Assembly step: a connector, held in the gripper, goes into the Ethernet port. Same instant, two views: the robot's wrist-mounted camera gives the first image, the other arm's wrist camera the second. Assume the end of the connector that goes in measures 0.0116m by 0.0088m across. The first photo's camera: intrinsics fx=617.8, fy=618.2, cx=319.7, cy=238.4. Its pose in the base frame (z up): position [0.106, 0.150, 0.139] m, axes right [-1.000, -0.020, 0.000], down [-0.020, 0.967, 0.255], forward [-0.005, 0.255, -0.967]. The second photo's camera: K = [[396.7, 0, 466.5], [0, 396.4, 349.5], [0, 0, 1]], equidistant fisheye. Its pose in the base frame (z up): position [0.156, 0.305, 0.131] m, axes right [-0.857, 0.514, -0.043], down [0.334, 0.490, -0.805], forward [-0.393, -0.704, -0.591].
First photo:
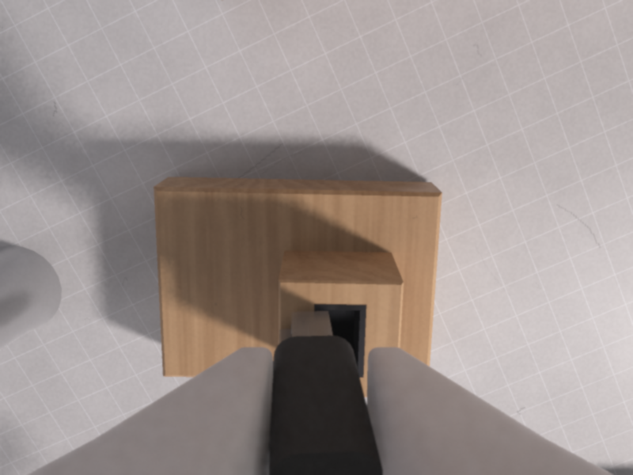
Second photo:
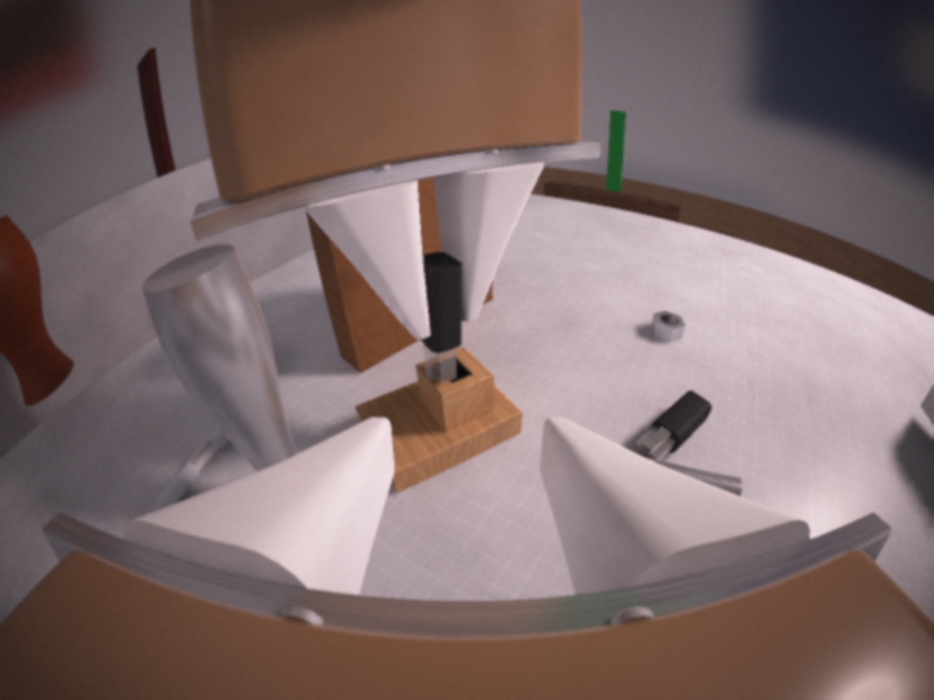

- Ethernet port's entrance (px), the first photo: (339, 341)
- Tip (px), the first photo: (309, 340)
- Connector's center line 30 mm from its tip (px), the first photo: (318, 432)
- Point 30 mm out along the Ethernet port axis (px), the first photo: (345, 432)
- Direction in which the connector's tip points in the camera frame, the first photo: [-0.06, -0.26, 0.96]
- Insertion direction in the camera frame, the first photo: [0.00, -0.25, 0.97]
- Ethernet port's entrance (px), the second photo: (453, 369)
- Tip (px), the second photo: (441, 373)
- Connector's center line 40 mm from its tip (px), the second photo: (437, 277)
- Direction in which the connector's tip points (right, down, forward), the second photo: [-0.01, 0.82, 0.57]
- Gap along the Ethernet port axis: 0 mm
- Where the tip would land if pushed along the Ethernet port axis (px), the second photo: (441, 373)
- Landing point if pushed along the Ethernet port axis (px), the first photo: (309, 339)
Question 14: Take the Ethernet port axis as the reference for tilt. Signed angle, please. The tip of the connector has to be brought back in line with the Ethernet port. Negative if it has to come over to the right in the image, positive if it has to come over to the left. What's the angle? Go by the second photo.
-3°
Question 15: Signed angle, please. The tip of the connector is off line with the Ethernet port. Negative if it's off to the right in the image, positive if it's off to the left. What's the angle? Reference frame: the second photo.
3°
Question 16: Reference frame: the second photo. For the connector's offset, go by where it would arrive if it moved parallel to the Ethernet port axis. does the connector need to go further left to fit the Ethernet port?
no
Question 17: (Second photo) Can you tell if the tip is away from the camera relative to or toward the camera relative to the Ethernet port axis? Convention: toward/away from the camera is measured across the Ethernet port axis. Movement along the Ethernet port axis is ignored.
Toward
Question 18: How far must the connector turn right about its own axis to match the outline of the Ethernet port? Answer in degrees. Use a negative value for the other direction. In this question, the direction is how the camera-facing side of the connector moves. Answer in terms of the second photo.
-1
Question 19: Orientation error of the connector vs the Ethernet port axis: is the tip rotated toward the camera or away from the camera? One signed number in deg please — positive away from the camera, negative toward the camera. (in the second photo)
-1
